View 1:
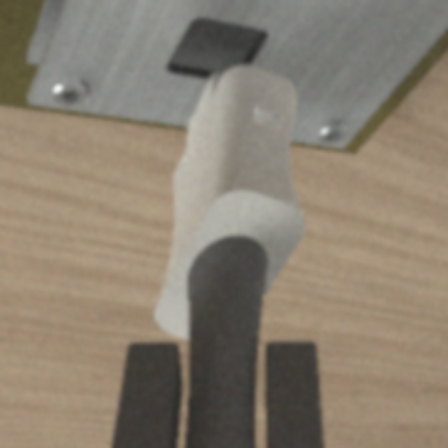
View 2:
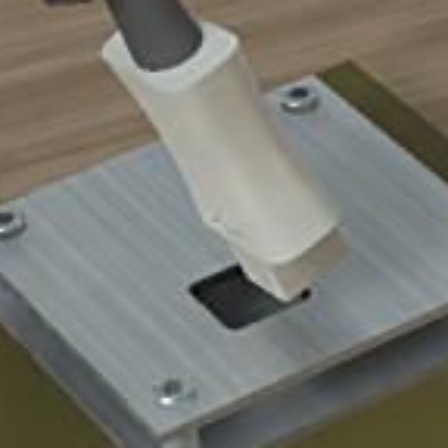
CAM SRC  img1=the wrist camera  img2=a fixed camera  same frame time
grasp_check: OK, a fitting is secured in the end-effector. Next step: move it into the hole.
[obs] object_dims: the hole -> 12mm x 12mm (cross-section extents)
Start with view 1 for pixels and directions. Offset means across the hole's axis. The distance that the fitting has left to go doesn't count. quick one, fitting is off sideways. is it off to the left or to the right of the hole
to the right
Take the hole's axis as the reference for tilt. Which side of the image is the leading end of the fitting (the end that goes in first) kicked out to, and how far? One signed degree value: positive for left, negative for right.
-7°
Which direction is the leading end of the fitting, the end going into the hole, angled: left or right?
right
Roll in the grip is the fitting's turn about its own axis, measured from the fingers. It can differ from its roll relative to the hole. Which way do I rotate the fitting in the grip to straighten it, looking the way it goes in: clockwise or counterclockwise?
counterclockwise
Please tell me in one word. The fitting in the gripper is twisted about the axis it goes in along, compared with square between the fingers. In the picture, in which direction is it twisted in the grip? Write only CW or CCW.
CW
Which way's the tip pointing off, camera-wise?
Away from the camera.
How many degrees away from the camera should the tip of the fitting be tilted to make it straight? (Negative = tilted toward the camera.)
-21°
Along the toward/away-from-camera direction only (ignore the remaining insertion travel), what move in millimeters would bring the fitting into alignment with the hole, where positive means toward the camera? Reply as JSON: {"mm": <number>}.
{"mm": 8}
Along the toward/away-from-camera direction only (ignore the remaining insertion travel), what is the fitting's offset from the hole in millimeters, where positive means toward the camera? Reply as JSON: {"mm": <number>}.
{"mm": -8}
